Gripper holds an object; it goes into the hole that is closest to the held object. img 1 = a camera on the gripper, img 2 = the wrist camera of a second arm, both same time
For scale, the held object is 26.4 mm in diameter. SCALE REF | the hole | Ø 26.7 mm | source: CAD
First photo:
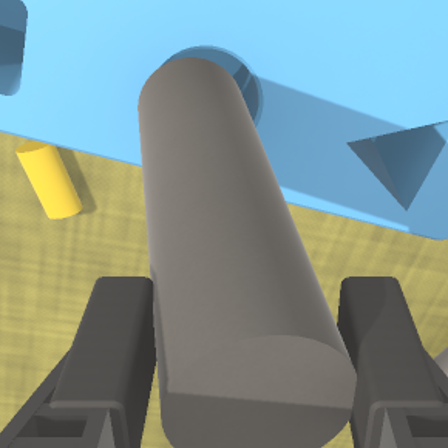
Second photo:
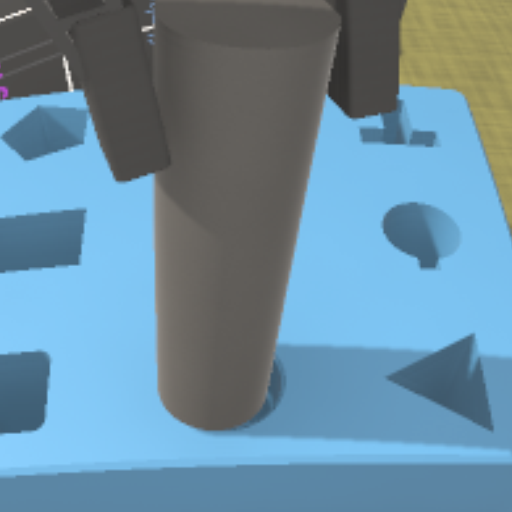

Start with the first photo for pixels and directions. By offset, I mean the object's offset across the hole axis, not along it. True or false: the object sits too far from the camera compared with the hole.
True
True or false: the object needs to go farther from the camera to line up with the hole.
False
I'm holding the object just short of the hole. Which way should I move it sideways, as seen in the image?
Right.
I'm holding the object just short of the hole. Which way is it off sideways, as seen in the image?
Left.
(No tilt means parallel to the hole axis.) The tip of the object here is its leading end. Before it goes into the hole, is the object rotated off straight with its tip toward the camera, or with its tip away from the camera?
It's rotated with its tip away from the camera.
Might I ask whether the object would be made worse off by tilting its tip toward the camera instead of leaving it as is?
No
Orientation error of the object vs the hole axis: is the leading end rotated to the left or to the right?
left
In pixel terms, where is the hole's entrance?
(206, 103)
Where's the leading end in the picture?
(191, 110)
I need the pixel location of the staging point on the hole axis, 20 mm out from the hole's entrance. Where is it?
(208, 140)
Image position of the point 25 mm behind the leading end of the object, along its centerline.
(201, 156)
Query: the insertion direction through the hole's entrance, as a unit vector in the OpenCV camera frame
[-0.07, -0.65, 0.76]
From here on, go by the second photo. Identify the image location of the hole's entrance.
(226, 379)
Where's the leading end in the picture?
(212, 384)
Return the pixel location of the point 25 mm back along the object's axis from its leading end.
(218, 318)
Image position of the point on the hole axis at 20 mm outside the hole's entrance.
(224, 331)
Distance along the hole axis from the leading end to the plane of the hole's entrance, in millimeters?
1 mm
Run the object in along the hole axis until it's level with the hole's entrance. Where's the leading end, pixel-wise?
(212, 387)
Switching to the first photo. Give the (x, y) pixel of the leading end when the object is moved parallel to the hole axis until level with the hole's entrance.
(191, 108)
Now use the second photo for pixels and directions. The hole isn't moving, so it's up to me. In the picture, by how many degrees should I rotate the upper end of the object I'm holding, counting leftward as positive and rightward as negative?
5°
